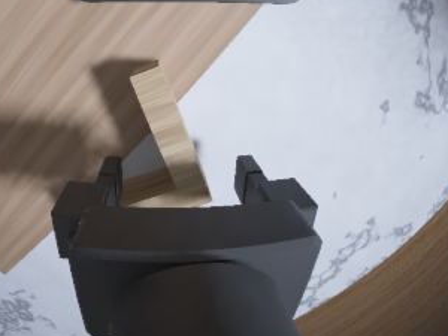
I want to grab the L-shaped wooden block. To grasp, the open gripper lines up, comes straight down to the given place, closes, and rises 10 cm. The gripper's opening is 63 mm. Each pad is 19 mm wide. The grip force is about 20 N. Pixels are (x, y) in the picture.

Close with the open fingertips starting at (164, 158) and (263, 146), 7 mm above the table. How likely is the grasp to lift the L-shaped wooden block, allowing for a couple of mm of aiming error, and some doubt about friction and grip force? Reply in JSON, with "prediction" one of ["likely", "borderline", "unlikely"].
{"prediction": "borderline"}
